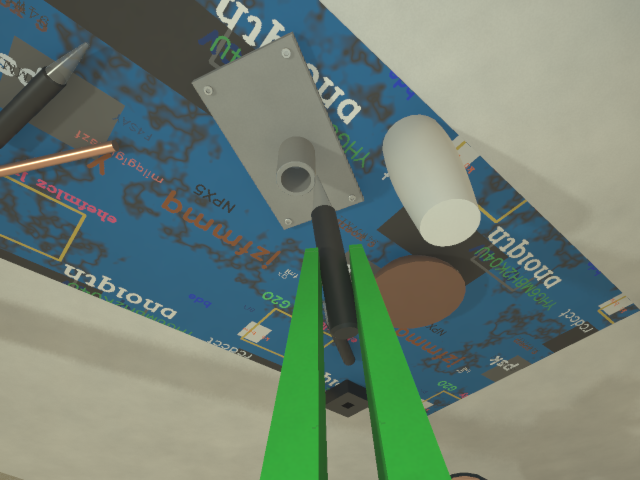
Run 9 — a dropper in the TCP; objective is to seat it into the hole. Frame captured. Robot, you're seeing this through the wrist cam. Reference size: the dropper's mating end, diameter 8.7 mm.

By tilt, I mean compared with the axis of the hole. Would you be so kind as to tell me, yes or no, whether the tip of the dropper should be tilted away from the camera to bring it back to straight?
Yes

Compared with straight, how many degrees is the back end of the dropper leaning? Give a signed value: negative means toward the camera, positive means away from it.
+9°

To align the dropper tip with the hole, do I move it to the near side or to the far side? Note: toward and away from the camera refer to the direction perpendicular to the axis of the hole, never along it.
Far side

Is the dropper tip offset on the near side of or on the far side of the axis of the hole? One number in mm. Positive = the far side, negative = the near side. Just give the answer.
-3.7

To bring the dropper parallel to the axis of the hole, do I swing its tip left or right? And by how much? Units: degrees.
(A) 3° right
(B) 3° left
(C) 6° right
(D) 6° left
C

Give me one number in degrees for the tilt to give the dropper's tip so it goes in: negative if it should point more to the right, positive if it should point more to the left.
-6°

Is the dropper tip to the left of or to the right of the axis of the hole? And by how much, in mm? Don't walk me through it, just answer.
Right, 9.1 mm

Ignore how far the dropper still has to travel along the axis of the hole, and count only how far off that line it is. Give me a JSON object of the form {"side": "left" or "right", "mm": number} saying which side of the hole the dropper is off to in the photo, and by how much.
{"side": "right", "mm": 9.1}
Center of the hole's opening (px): x=295, y=179
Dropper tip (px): x=316, y=176
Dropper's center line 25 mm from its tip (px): x=323, y=216
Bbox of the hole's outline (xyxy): [280, 166, 311, 192]
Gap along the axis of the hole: 3.2 mm
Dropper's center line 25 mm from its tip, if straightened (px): x=317, y=209
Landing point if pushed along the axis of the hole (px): x=316, y=172
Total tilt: 11°
